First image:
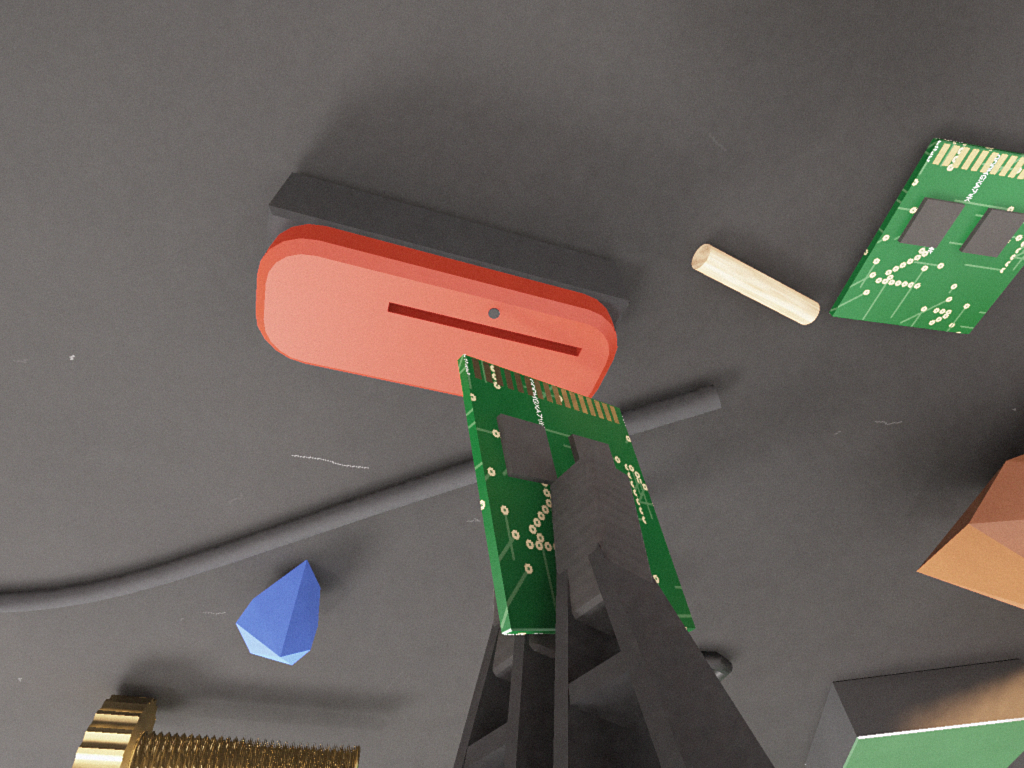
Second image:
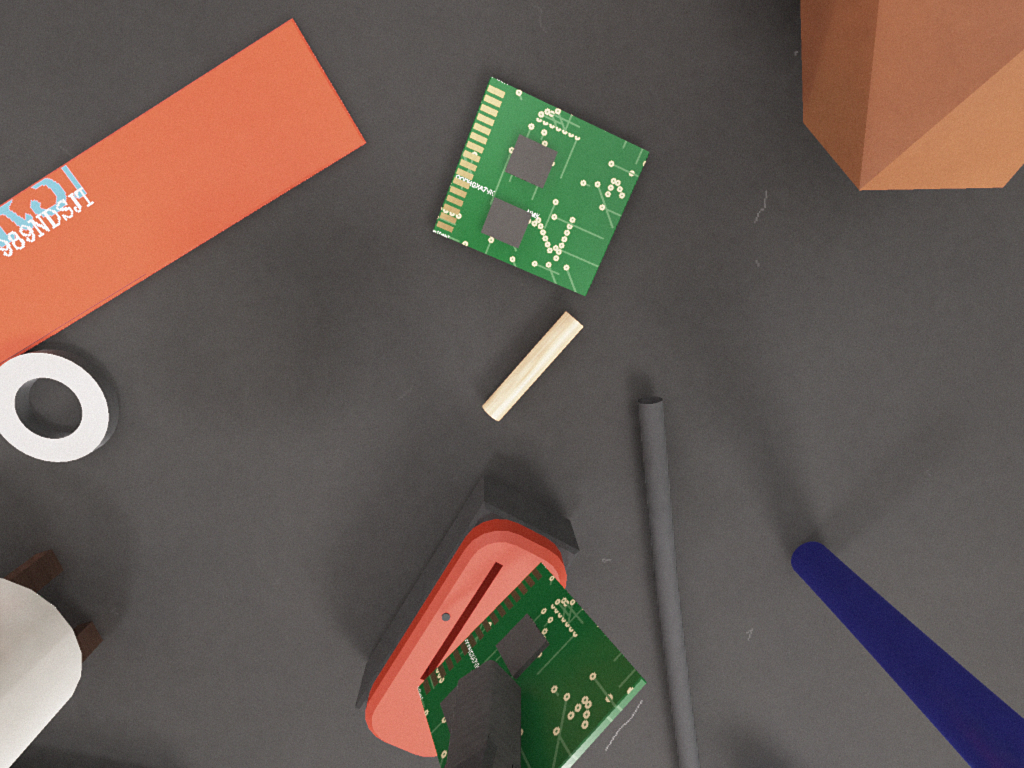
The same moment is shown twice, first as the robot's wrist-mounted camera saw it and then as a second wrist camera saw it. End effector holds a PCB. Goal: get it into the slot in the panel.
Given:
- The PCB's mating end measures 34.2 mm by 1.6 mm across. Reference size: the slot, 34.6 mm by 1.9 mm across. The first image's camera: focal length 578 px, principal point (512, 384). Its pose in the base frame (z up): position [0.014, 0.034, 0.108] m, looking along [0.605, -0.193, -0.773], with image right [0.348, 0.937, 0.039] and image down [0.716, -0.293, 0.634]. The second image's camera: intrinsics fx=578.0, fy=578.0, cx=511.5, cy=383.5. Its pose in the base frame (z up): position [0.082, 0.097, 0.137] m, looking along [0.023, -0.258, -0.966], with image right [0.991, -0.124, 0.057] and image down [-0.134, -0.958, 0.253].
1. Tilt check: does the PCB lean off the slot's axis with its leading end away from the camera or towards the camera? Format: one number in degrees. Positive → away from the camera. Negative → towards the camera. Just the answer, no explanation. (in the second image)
+5
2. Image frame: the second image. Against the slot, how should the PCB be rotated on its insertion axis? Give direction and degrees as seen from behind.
Anticlockwise 20°
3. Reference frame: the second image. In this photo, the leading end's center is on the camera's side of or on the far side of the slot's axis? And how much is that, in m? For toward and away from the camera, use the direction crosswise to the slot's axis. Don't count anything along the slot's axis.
camera's side, 0.0086 m
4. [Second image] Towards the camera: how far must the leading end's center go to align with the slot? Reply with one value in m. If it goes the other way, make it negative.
-0.0086
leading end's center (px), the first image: (546, 385)
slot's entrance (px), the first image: (487, 330)
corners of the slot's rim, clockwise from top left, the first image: (389, 302), (582, 348), (578, 356), (387, 311)
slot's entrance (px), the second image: (460, 623)
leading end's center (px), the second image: (482, 625)
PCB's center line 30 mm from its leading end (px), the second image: (540, 731)
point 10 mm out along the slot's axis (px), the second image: (459, 654)
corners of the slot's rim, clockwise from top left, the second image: (495, 561), (503, 565), (427, 682), (419, 678)
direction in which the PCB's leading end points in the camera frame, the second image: [-0.34, -0.16, 0.93]
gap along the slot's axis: 0.0119 m
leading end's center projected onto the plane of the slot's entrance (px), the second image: (482, 589)
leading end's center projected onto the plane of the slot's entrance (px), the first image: (540, 342)
